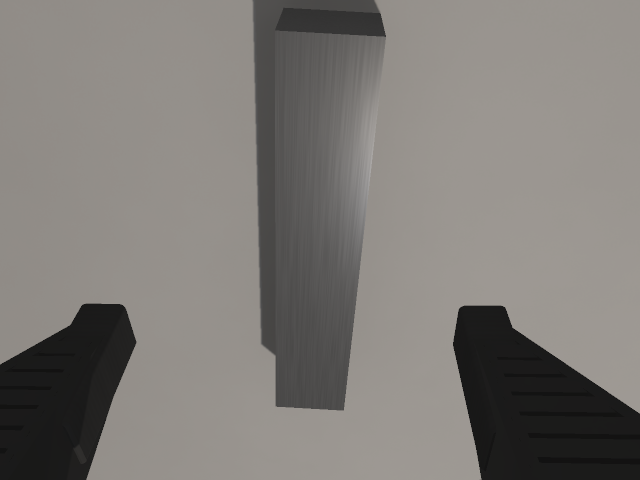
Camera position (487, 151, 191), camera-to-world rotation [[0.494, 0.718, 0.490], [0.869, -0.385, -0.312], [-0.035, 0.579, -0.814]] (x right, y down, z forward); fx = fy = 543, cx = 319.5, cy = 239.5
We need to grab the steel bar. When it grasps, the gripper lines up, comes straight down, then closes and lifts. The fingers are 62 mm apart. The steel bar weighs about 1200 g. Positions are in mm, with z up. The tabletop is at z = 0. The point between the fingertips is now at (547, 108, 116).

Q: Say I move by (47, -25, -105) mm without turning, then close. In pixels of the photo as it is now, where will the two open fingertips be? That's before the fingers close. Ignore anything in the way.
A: (243, 238) and (395, 238)

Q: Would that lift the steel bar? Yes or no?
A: Yes
